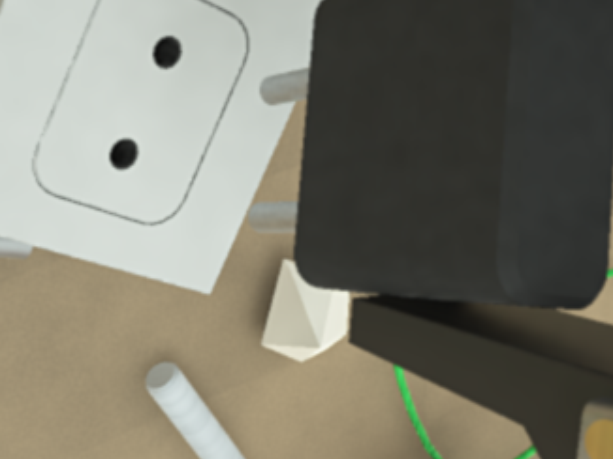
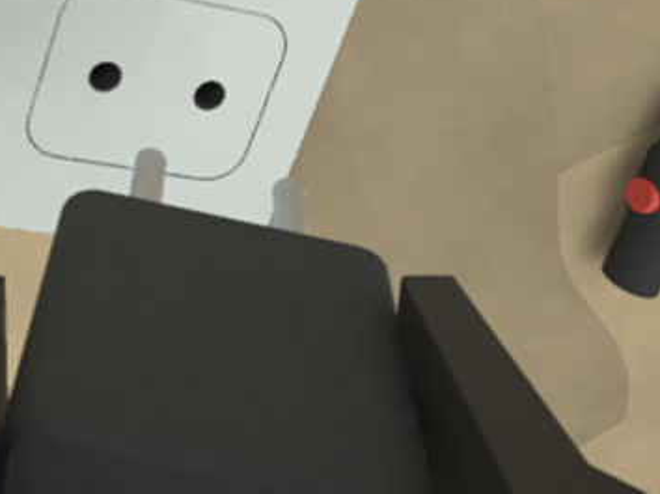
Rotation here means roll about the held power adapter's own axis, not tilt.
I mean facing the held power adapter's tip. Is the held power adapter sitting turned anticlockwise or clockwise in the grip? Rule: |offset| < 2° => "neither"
Anticlockwise
